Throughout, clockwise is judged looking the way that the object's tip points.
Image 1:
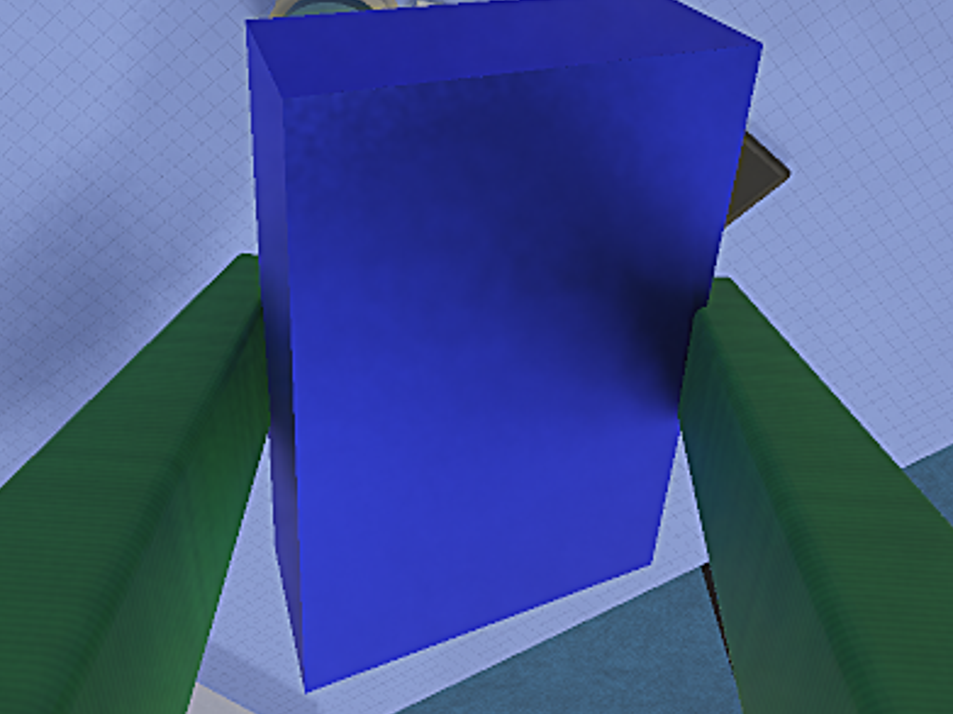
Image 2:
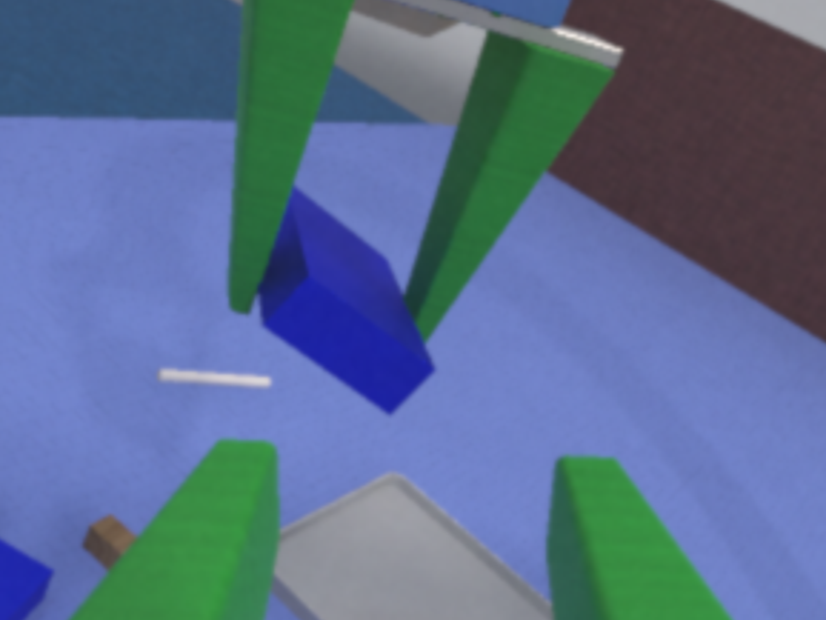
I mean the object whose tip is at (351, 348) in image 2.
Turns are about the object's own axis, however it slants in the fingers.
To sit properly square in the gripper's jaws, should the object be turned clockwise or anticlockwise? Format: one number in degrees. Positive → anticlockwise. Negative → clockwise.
-24.8
